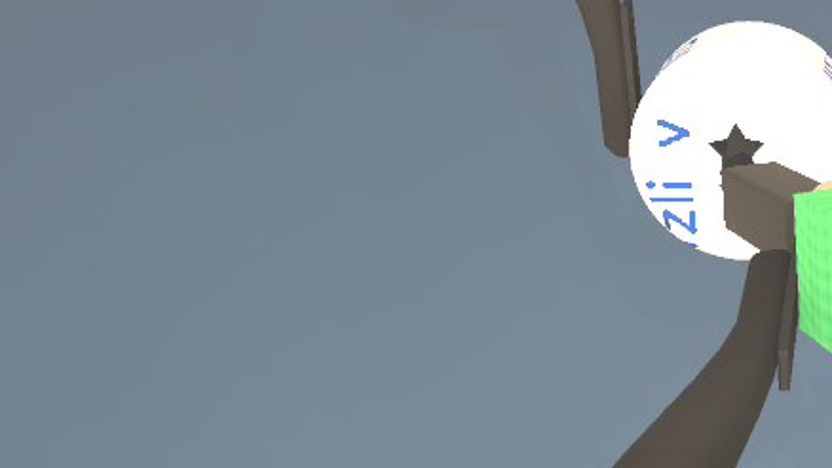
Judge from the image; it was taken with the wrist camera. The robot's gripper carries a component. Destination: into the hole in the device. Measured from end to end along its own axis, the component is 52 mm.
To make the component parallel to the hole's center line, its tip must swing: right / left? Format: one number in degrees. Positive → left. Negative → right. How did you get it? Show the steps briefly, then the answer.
Tip at (736, 186)
30 mm back along its center line: (818, 232)
If it were straight, that would be at (711, 272)
The difference has a component of 91.0 px right
At about 7.96 px/mm, that's 91.0 / 7.96 = 11.4 mm
Its tail end leans asin(11.4 / 30) = 22° that way, so its tip points left
Final answer: -22
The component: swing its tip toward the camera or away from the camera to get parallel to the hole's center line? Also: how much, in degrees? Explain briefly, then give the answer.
Tip at (736, 186)
30 mm back along its center line: (818, 232)
If it were straight, that would be at (711, 272)
The difference has a component of 58.3 px toward the camera
At about 7.28 px/mm, that's 58.3 / 7.28 = 8.0 mm
Its tail end leans asin(8.0 / 30) = 15° that way, so its tip points away from the camera
Final answer: 15° toward
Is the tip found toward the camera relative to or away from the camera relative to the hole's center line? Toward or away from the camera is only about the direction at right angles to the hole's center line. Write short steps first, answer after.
Tip at (736, 186), hole at (736, 151)
Gap along the axis ≈ 11.2 mm
Pushed straight in, it lands at (744, 161)
Its miss has a component of 7.2 px away from the camera
Scale that way ≈ 5.98 px/mm
Offset = 7.2 / 5.98 = 1.2 mm
Final answer: Away
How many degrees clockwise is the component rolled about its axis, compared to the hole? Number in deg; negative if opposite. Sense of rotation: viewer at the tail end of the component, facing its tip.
0
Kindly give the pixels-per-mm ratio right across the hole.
6.4
